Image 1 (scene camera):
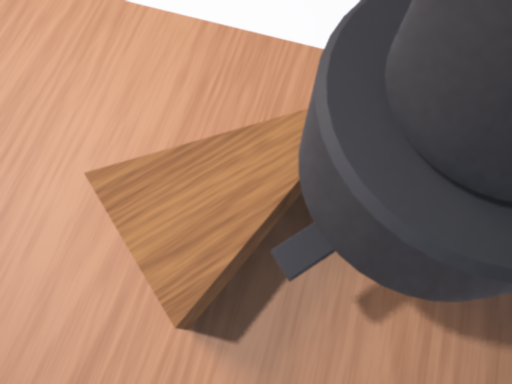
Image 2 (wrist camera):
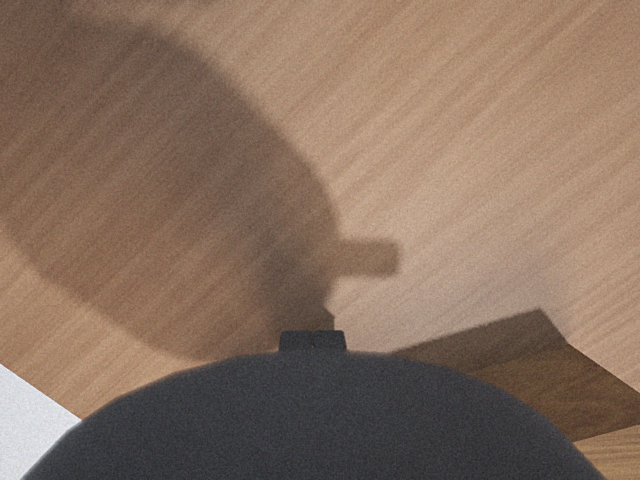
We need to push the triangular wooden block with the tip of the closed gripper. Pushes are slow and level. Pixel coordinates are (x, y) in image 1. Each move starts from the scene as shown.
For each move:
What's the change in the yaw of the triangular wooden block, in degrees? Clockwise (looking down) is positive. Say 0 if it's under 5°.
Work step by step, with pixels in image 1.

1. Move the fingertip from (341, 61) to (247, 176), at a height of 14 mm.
Center of mass: (220, 200)
Looking along the push, its line passes 2 mm left of the center of mass.
The fingertip meets that side 55° from head-on, so it slides along it, and the force ends up left of the center of mass.
That turns it clockwise.
Answer: 17

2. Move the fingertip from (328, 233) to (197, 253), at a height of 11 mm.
Center of mass: (220, 200)
Looking along the push, its line passes 21 mm left of the center of mass.
Pushing on the left turns it clockwise.
Answer: 21

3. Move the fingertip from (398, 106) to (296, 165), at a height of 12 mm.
Center of mass: (220, 200)
Looking along the push, its line passes 2 mm left of the center of mass.
The fingertip meets that side 71° from head-on, so it slides along it, and the force ends up right of the center of mass.
That turns it counterclockwise.
Answer: -17

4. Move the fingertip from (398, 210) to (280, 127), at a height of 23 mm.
Center of mass: (220, 200)
Looking along the push, its line passes 41 mm right of the center of mass.
Pushing on the right turns it counterclockwise.
Answer: -26

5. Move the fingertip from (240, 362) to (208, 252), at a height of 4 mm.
Center of mass: (220, 200)
Looking along the push, its line passes 12 mm left of the center of mass.
Pushing on the left turns it clockwise.
Answer: 18
